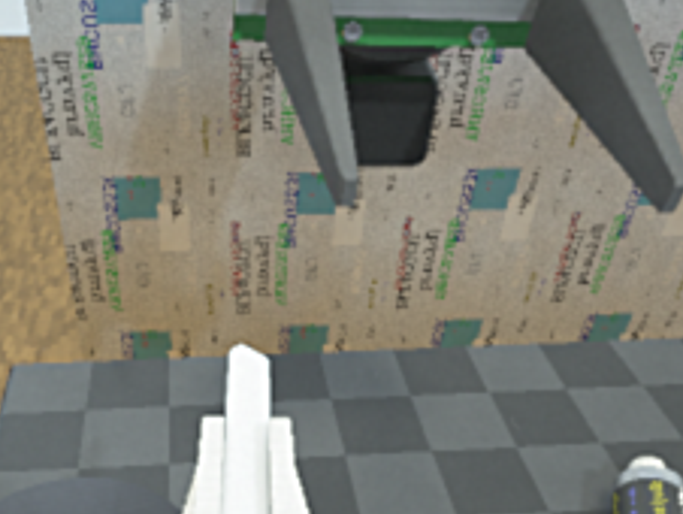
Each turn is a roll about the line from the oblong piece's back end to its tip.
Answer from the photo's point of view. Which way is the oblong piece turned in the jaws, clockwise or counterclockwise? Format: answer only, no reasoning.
clockwise
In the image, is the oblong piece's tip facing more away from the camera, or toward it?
away
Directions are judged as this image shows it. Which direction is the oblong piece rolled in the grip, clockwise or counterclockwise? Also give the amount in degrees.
clockwise, 31°
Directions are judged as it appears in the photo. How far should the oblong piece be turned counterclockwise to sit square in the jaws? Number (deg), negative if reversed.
+31
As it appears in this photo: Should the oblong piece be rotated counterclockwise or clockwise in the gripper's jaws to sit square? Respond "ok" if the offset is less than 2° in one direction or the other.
counterclockwise
